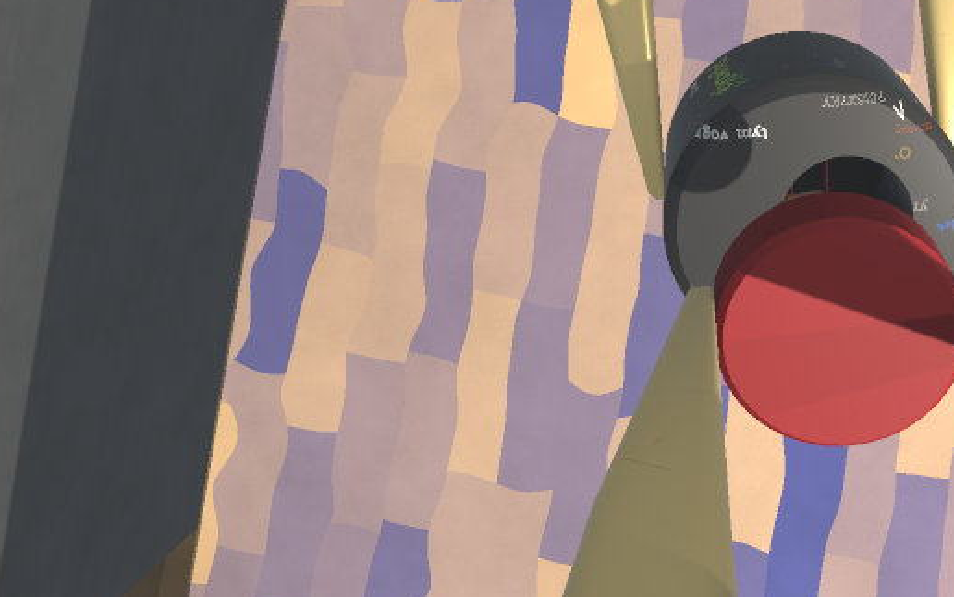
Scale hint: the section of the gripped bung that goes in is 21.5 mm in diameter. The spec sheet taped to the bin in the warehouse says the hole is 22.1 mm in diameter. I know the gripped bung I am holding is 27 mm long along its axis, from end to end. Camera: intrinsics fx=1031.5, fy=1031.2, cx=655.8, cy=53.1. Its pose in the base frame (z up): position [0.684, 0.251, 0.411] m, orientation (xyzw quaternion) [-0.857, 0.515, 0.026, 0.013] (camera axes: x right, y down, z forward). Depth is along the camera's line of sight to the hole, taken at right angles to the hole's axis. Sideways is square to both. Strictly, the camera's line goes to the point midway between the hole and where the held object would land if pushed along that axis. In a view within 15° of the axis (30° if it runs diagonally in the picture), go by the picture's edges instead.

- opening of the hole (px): [846, 218]
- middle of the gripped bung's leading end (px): [813, 245]
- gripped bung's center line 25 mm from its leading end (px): [840, 333]
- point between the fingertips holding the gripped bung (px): [834, 303]
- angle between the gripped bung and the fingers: 0.0°
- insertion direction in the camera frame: [0.02, -0.24, 0.97]
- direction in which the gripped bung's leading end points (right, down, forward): [0.02, -0.24, 0.97]

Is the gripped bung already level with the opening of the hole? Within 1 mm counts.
no
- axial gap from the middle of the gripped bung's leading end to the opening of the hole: 23 mm
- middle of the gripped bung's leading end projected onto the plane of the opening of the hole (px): [795, 185]

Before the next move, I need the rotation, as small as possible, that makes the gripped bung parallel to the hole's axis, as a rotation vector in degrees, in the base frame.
[0, 0, 0]

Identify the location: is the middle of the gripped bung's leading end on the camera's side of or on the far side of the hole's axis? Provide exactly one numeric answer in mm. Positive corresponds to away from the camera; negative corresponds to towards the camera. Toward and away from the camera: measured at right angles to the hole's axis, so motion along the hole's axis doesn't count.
-8

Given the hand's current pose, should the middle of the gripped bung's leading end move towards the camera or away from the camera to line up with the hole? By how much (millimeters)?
away, 8 mm

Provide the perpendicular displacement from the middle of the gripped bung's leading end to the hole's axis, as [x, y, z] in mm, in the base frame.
[-1.0, -10.2, -1.7]

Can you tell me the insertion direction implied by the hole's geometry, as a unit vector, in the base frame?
[0.19, 0.14, -0.97]

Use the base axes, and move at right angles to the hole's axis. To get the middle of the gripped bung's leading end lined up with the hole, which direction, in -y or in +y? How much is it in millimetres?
-y, 10 mm
